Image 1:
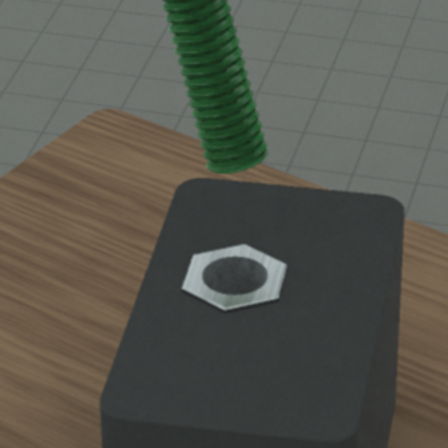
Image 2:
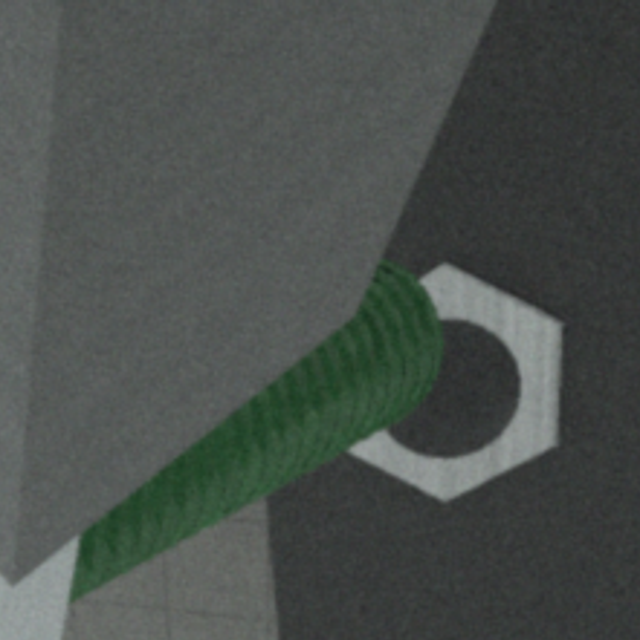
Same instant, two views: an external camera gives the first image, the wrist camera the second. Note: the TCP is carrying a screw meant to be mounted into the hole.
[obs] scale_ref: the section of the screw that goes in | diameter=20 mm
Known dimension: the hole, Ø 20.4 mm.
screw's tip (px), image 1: (238, 160)
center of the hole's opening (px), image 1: (234, 275)
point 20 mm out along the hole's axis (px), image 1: (234, 221)
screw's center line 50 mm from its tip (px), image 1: (196, 7)
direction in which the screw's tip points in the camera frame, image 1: [0.23, 0.86, 0.46]
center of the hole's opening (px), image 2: (444, 390)
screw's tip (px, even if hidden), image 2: (369, 341)
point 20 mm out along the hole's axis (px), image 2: (410, 454)
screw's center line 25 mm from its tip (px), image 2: (250, 399)
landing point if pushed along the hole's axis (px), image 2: (426, 253)
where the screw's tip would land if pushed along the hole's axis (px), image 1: (238, 240)

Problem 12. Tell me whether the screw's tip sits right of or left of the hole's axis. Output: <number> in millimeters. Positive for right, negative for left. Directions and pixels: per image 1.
1.2

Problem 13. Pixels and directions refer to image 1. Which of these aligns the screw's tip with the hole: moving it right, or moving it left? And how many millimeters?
left, 1.2 mm

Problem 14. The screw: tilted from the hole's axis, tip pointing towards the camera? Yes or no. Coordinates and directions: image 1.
yes

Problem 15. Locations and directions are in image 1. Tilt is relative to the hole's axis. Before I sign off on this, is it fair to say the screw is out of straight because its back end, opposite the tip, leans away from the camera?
Yes

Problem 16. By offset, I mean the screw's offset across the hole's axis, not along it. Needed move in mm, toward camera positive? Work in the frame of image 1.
18.9 mm

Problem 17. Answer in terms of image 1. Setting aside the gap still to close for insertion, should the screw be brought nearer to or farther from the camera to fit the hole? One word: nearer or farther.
nearer

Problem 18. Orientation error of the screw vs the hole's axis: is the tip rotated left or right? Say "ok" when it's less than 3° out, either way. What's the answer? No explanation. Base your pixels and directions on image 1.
right

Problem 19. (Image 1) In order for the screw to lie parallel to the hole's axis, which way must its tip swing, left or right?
left
